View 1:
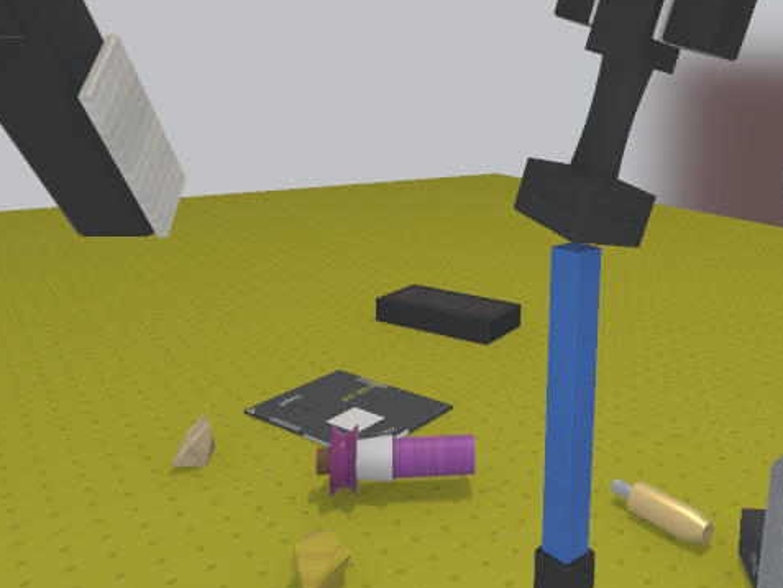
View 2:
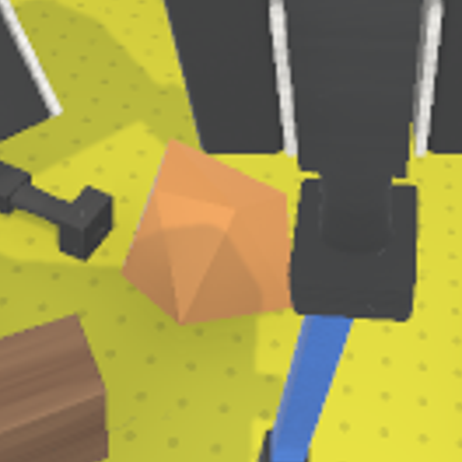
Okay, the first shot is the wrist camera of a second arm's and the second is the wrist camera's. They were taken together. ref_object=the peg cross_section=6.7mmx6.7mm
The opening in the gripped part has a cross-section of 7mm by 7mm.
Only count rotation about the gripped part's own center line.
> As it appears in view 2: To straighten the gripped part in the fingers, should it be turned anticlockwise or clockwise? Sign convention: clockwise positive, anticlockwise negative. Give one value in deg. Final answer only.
-4
